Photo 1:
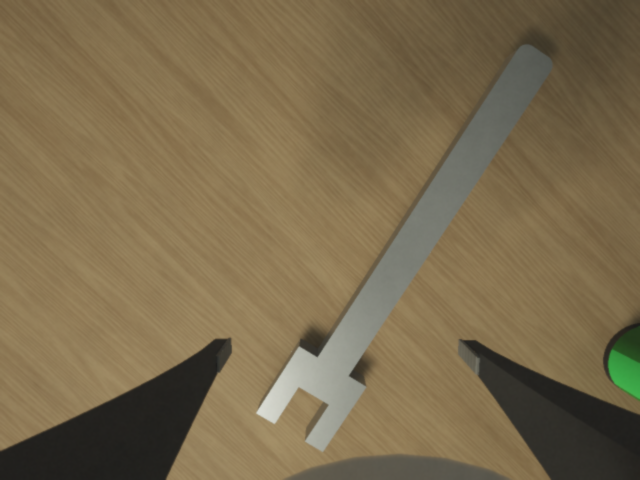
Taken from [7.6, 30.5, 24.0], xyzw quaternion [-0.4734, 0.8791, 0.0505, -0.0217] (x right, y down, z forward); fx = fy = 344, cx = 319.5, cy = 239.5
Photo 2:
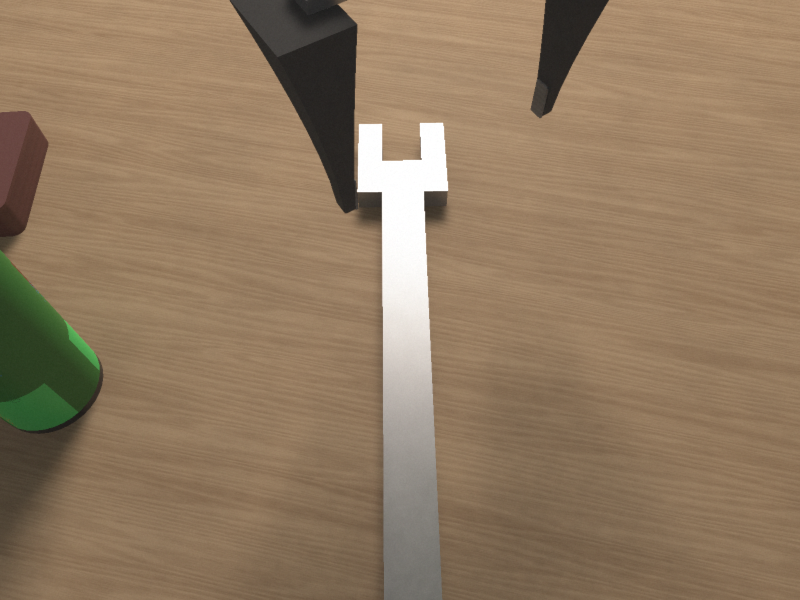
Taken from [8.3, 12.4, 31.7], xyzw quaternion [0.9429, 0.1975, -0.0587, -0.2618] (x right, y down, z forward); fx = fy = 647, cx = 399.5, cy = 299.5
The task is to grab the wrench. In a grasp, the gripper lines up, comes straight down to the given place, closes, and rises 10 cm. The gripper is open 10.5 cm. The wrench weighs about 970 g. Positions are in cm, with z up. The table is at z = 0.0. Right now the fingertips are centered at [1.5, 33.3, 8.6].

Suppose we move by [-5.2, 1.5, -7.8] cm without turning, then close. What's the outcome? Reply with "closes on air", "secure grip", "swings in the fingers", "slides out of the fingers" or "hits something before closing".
hits something before closing

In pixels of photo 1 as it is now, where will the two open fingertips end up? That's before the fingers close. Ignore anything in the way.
[286, 370] and [435, 371]
